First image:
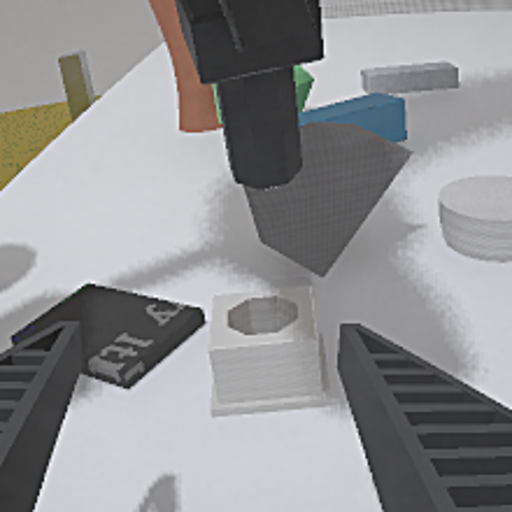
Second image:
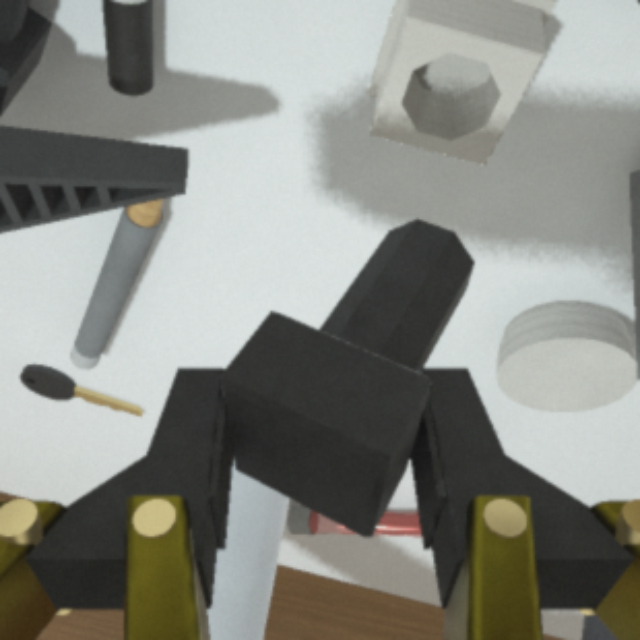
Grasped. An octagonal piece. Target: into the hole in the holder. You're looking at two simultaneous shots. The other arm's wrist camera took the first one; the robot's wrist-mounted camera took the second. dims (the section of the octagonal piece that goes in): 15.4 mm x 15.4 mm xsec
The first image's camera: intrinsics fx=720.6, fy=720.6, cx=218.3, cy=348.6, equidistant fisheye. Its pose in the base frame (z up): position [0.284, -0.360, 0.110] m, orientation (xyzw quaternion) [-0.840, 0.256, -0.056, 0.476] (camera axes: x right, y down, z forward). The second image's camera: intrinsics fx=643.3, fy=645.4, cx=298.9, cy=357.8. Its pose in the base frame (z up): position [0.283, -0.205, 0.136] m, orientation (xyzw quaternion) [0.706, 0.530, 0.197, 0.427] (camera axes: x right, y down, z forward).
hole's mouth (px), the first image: [262, 314]
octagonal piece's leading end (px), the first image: [265, 167]
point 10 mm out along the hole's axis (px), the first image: [257, 279]
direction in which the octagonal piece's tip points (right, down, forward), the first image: [0.14, 0.60, 0.79]
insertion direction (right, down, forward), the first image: [0.15, 0.83, 0.54]
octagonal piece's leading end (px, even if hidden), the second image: [429, 258]
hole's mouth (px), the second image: [450, 99]
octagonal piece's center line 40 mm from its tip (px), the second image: [317, 435]
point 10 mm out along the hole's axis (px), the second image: [447, 130]
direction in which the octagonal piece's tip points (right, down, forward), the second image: [0.49, -0.69, 0.53]
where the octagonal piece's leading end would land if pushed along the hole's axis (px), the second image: [440, 122]
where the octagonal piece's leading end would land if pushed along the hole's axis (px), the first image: [284, 312]

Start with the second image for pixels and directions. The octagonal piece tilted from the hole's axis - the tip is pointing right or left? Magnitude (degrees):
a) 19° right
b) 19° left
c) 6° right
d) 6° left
a

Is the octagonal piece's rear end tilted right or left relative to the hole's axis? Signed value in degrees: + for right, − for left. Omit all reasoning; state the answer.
-19

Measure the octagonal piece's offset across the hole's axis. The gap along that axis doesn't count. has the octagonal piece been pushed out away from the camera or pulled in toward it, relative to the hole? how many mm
pushed out away from the camera, 5.3 mm

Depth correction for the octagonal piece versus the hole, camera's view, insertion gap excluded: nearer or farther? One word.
nearer

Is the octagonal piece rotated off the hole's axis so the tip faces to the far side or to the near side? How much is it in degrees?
far side, 5°

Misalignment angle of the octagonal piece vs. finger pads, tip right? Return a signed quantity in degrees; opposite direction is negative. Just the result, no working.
29

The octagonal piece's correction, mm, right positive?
1.5 mm

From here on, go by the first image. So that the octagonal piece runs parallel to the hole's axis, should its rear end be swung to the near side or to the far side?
far side

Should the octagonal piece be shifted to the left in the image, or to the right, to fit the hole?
It should be shifted to the left.

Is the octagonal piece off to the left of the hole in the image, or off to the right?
It's off to the right.
